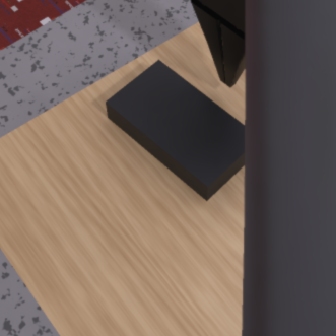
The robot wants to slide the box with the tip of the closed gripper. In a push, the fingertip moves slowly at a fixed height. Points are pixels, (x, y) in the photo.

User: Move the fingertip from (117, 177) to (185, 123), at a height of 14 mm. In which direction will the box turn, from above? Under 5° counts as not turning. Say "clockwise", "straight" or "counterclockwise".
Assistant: straight
